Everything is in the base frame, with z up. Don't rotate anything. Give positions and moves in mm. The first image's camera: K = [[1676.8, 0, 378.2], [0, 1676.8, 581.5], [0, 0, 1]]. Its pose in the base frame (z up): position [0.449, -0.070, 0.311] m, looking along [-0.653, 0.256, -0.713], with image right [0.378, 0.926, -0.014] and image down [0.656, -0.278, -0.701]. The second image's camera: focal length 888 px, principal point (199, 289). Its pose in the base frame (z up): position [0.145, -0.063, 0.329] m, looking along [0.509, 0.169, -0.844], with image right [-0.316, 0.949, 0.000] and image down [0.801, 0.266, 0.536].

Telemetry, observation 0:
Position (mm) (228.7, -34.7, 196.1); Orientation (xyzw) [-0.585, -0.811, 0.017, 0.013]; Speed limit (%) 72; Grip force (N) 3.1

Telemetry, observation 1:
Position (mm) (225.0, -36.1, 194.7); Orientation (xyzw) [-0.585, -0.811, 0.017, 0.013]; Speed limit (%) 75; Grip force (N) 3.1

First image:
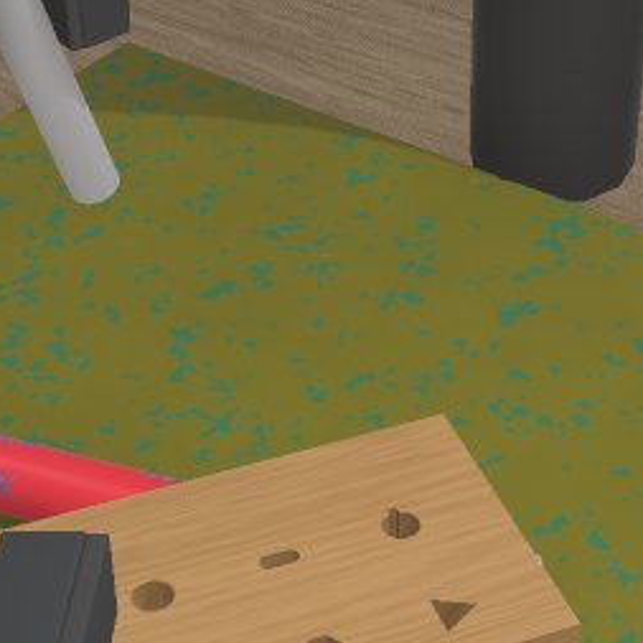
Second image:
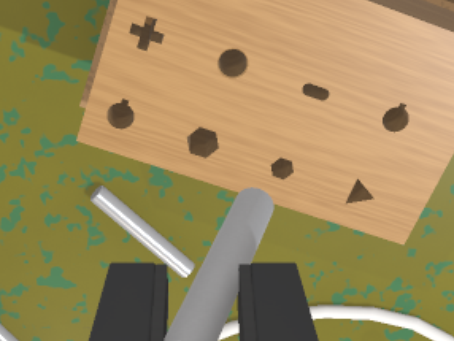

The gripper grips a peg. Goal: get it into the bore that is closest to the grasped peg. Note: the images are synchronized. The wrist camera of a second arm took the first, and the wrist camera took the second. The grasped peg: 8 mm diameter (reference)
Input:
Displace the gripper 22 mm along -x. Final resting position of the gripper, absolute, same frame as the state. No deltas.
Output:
(203.0, -36.1, 194.7)
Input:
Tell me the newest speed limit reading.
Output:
75%
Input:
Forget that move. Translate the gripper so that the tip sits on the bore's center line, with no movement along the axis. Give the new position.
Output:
(225.9, -37.5, 194.7)
